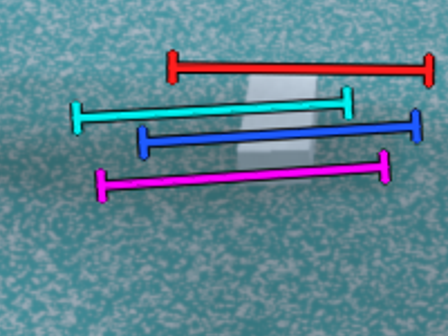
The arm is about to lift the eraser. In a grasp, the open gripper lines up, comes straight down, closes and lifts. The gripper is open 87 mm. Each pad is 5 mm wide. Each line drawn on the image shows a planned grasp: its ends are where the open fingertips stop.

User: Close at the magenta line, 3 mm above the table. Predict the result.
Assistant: It slips out as the fingers close.
